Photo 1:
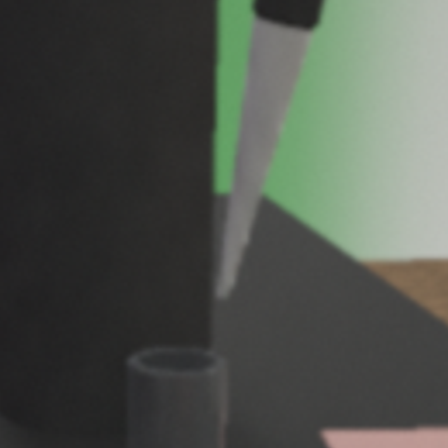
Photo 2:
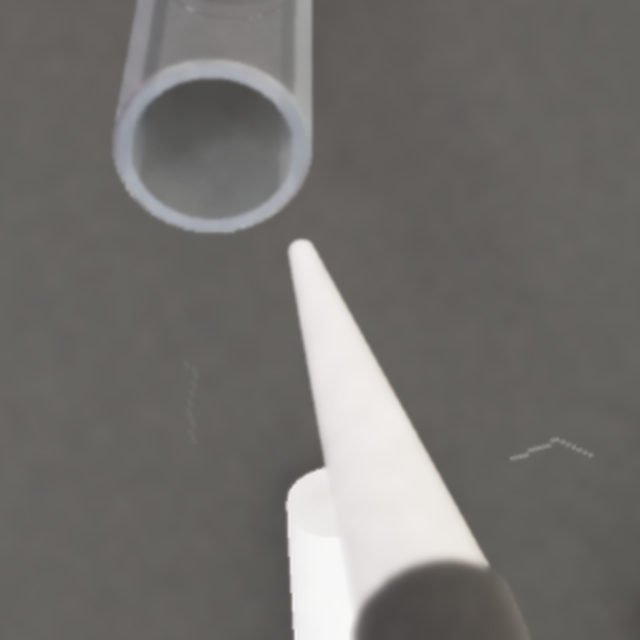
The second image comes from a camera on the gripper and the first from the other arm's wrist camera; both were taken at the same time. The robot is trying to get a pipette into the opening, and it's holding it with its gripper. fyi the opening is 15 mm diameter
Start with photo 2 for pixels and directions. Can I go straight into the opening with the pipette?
Not yet. Swing the pipette's tail end 11.1 degrees left, pivoting on its tip. Move the pipette 8 mm left and 3 mm towards the camera. Then guide it straight in.
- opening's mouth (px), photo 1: (177, 360)
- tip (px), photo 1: (222, 296)
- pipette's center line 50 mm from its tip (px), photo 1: (287, 6)
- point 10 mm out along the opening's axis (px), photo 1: (178, 307)
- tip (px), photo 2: (300, 250)
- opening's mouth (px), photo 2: (212, 149)
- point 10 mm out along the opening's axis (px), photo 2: (207, 202)
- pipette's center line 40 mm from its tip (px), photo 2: (404, 545)
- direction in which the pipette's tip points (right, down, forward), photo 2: [-0.29, -0.46, 0.84]
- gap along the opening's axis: 13 mm
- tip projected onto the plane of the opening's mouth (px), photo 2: (301, 179)
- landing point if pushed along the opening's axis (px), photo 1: (220, 366)
